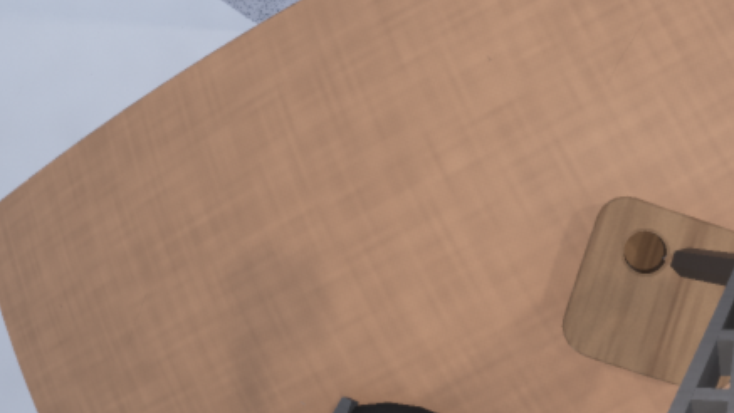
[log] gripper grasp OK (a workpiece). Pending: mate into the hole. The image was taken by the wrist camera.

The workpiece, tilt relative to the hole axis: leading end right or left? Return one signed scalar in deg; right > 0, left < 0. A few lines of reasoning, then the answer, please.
Leading end at (663, 258)
30 mm back along its center line: (702, 265)
If it were straight, that would be at (668, 262)
The difference has a component of 33.8 px right
At about 3.23 px/mm, that's 33.8 / 3.23 = 10.5 mm
Its back end leans asin(10.5 / 30) = 20° that way, so its leading end points left
So: -20

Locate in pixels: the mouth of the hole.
(645, 252)

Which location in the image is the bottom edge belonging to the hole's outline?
(645, 274)

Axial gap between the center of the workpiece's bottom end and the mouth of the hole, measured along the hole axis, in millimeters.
Can't tell exactly when looking along the axis: about 4 to 30 mm. A look from the side would help.

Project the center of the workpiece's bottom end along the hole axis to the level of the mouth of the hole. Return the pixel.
(662, 256)

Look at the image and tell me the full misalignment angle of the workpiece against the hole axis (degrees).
20°
